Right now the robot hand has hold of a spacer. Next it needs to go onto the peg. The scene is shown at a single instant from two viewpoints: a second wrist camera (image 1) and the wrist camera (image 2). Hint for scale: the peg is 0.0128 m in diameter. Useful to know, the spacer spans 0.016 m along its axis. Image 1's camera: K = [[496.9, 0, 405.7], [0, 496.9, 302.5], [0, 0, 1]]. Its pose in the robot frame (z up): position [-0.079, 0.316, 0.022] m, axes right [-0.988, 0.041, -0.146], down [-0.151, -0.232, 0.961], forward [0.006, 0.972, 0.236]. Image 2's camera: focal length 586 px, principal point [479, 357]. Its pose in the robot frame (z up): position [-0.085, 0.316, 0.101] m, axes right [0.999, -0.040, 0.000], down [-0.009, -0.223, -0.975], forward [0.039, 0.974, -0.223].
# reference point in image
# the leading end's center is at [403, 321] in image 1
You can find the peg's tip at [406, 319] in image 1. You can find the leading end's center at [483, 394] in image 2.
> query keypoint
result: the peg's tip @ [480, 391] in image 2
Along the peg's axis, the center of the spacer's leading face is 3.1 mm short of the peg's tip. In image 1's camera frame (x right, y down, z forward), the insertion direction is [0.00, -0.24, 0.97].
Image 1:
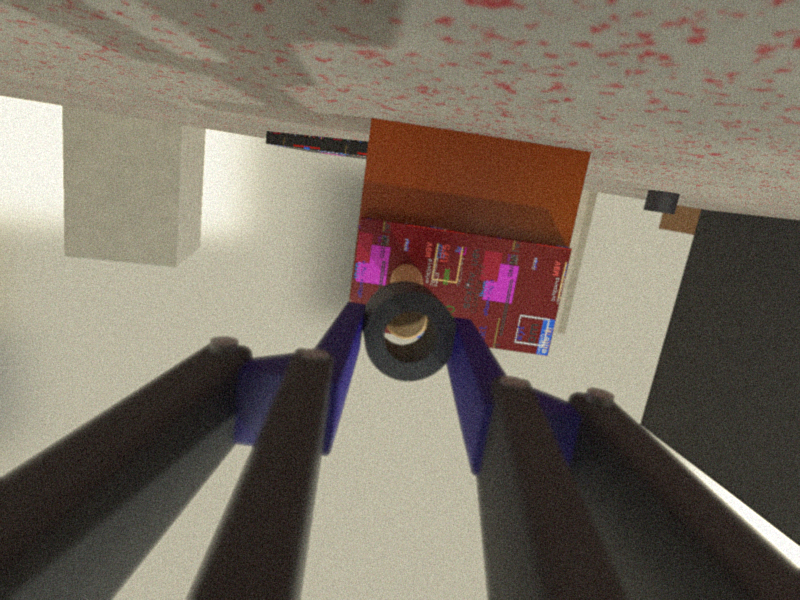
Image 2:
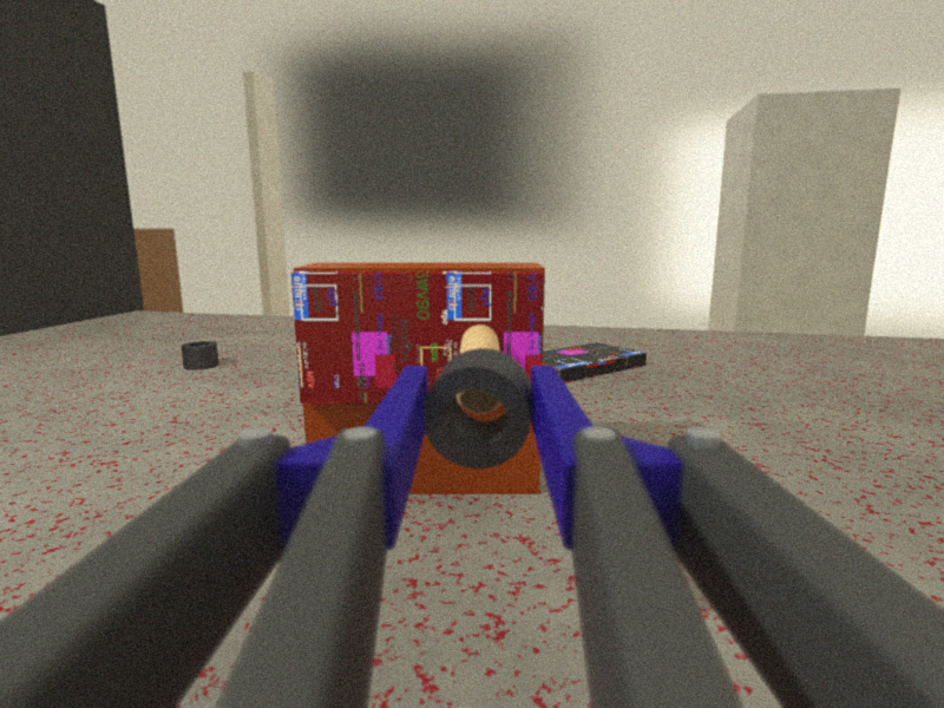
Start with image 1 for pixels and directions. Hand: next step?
Tilt the spacer's rear end 7° to the left, pivoting on its leading end. Move the spacer 0.9 mm to the right. Then guide it straight on.
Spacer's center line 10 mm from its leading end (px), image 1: [407, 330]
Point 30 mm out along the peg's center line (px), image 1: [406, 354]
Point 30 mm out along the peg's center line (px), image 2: [480, 433]
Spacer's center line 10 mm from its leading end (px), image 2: [479, 408]
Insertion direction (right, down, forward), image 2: [0.00, -0.22, 0.97]
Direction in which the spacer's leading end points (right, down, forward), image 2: [0.12, -0.26, 0.96]
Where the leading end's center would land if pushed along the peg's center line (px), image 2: [483, 391]
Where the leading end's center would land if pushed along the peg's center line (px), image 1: [403, 318]

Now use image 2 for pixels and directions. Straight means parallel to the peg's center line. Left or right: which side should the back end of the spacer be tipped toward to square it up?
Right

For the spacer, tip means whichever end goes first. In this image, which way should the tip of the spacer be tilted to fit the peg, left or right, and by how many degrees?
Left, 7 degrees

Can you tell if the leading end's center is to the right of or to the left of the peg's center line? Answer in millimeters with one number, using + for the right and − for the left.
0.9
